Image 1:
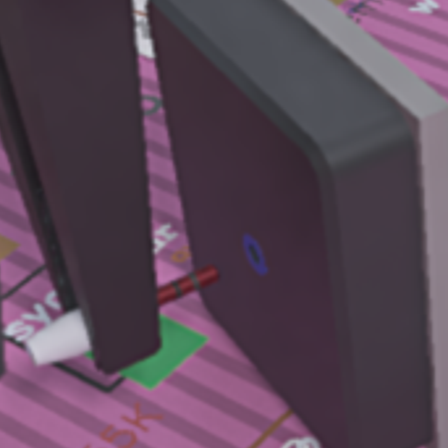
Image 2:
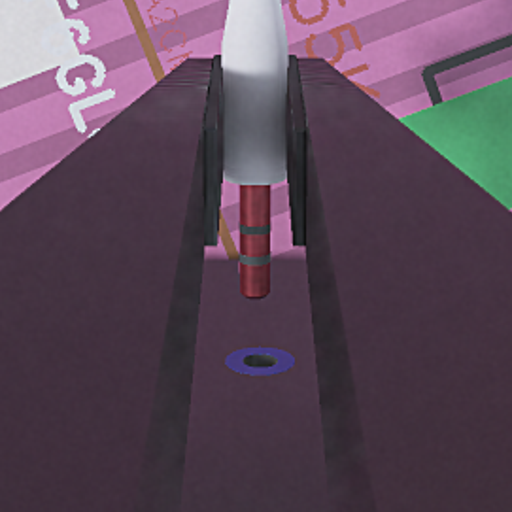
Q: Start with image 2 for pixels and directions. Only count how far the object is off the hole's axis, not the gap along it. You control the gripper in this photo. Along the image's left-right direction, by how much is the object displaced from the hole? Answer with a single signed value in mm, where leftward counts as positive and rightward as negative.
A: +0.6 mm
